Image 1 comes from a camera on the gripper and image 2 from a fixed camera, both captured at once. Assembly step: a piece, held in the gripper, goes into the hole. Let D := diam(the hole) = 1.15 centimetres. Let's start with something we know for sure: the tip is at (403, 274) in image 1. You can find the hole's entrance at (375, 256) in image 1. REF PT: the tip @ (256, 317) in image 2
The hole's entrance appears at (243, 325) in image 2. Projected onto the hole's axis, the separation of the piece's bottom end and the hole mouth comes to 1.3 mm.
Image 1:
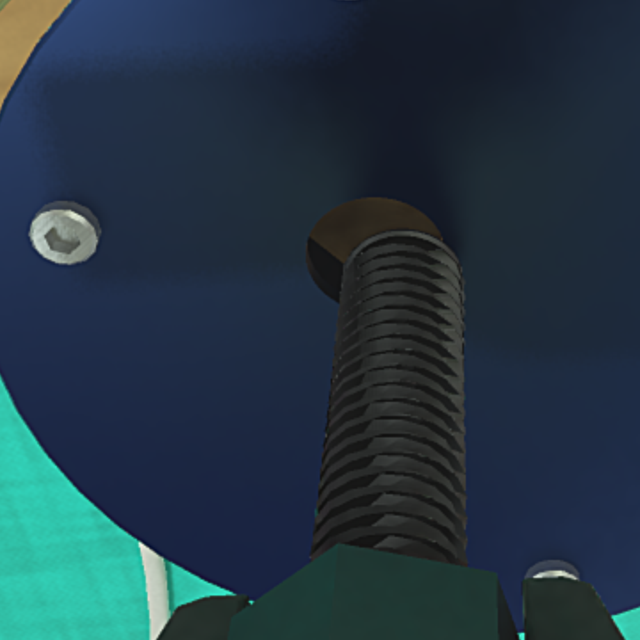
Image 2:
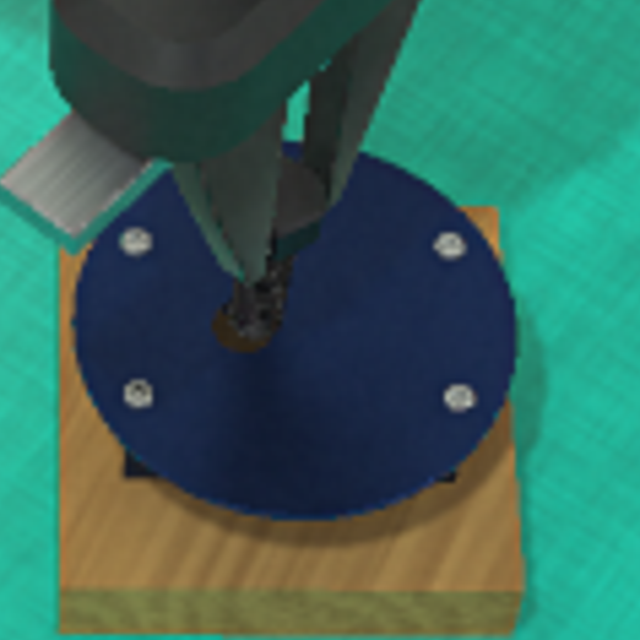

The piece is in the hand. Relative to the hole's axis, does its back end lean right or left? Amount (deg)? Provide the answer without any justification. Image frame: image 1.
left, 0.9°

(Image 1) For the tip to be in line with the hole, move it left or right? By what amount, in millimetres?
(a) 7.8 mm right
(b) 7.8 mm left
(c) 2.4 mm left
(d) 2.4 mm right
c

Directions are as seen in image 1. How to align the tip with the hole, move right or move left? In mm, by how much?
left, 2.4 mm

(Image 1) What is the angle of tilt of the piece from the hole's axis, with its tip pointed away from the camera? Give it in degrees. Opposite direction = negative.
-2.3

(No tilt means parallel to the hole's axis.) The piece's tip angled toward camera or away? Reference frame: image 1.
toward

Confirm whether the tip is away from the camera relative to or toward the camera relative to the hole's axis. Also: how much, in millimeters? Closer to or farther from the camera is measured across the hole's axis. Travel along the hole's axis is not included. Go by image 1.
away, 0.7 mm

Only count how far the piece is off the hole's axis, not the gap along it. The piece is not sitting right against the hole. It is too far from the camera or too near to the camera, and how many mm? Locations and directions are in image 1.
Too far from the camera, by 0.7 mm.
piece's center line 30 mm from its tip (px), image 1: (387, 581)
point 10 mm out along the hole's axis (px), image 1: (370, 334)
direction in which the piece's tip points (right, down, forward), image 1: [0.00, -0.53, 0.85]
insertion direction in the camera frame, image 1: [-0.02, -0.49, 0.87]
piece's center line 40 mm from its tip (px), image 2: (275, 200)
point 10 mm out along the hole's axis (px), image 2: (246, 295)
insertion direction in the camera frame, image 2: [-0.04, 0.49, 0.87]
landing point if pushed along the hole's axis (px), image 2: (255, 321)
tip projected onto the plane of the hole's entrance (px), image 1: (404, 265)

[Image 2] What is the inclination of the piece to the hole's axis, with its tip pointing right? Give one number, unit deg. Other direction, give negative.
-1.2

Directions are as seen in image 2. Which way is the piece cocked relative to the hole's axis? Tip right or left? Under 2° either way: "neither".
neither
